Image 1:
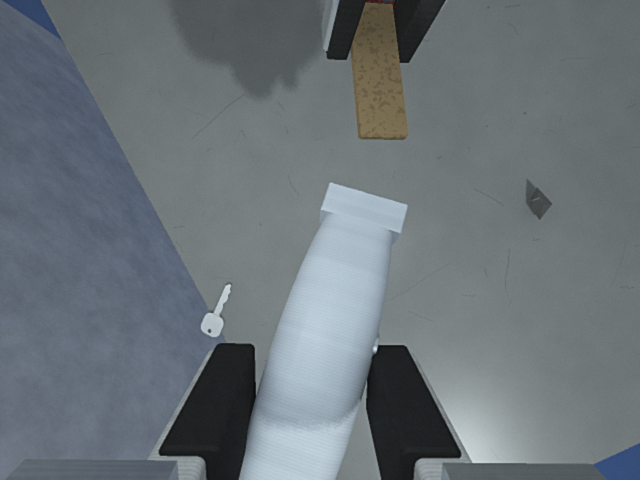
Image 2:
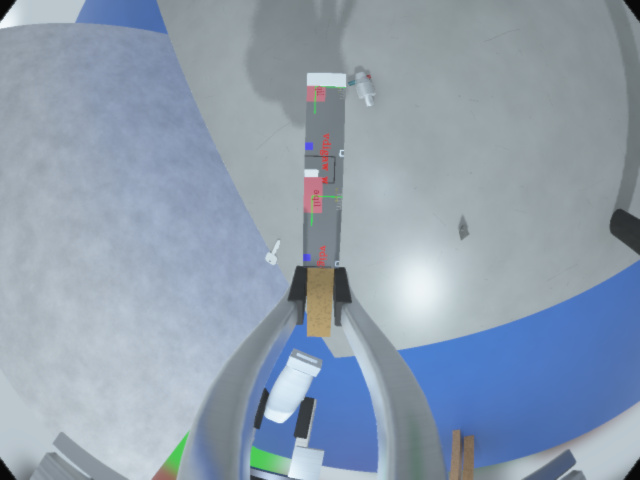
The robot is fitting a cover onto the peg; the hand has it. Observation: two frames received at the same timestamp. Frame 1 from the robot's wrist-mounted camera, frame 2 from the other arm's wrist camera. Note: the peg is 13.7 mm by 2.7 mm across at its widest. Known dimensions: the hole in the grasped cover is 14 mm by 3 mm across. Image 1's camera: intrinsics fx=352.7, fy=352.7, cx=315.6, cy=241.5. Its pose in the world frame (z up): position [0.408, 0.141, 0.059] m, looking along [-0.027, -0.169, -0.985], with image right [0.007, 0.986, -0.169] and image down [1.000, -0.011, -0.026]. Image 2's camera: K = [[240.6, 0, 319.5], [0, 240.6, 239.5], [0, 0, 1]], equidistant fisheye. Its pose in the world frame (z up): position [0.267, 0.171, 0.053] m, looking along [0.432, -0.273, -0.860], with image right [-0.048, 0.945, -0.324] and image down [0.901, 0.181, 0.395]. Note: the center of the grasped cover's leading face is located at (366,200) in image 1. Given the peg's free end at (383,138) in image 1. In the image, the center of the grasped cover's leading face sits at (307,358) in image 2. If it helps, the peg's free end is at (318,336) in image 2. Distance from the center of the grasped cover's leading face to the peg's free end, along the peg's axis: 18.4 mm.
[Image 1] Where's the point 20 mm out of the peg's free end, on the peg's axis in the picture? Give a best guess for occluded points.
(390,206)
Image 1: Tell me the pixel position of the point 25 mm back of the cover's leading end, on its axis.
(339,290)
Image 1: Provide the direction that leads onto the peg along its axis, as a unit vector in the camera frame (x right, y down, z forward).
[-0.06, -0.98, 0.21]
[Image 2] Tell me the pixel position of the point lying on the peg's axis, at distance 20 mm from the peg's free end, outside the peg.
(317,360)
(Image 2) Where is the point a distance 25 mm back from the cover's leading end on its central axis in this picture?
(293,382)
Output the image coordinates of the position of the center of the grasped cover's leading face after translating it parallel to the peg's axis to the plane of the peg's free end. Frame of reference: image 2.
(307,336)
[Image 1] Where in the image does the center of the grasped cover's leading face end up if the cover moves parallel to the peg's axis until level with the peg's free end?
(360,137)
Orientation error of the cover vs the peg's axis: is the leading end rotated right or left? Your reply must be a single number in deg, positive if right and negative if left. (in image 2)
21
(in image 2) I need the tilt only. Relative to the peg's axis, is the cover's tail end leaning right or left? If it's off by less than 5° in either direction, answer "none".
left
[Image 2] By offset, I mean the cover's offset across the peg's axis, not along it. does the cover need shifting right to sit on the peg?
yes
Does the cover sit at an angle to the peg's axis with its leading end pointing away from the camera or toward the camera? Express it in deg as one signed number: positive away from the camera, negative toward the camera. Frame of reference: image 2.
2
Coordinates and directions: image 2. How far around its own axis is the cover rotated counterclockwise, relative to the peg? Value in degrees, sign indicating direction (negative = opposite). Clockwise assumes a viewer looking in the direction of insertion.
7
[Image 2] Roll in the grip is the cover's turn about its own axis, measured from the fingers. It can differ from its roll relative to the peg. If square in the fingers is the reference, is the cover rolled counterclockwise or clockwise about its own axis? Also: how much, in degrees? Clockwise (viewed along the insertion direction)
clockwise, 1°
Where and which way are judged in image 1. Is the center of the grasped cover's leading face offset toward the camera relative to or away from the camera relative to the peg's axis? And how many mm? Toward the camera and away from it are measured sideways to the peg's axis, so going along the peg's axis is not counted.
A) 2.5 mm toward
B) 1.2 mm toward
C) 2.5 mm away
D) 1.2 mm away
A
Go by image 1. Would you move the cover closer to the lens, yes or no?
No
